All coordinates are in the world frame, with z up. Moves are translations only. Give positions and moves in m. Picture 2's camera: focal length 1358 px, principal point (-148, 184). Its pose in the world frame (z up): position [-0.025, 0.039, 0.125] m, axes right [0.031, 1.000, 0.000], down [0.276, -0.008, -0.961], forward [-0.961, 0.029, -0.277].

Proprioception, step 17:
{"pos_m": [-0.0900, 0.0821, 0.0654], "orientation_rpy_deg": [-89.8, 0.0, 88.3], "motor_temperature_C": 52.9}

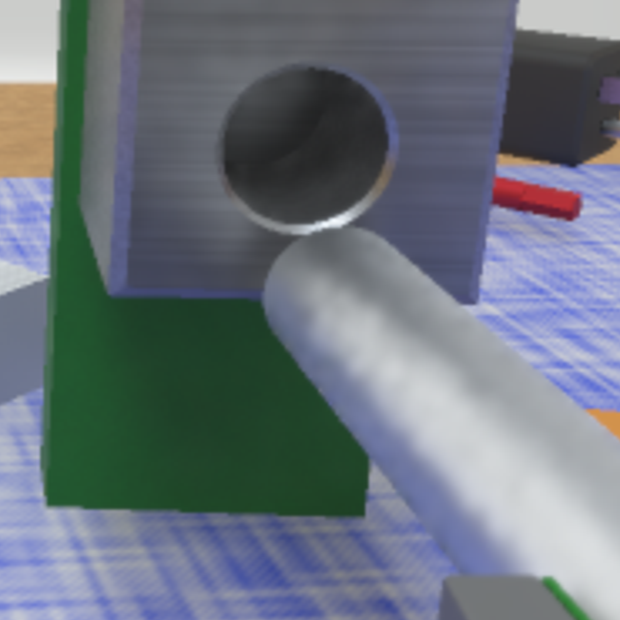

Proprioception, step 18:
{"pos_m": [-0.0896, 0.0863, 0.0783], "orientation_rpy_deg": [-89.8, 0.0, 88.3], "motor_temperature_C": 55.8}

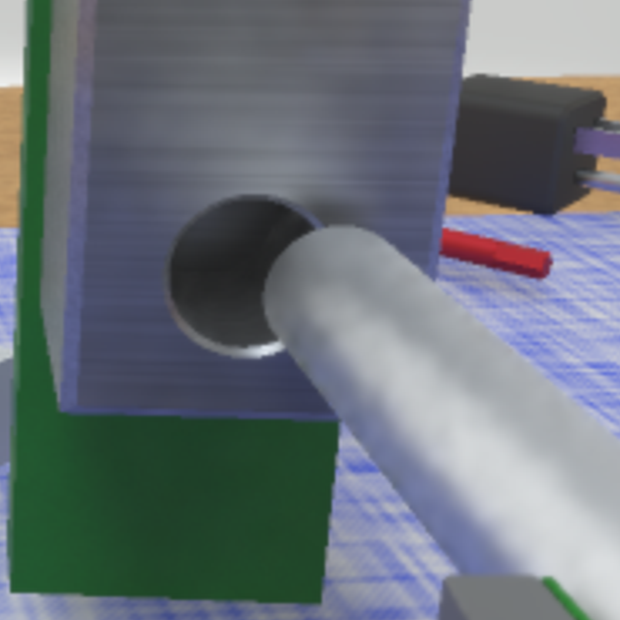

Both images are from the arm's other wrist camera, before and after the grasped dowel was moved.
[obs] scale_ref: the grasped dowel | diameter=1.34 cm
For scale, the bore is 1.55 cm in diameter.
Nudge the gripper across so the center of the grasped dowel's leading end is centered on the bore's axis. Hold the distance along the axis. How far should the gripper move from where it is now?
[-0.0007, -0.0067, -0.0003]
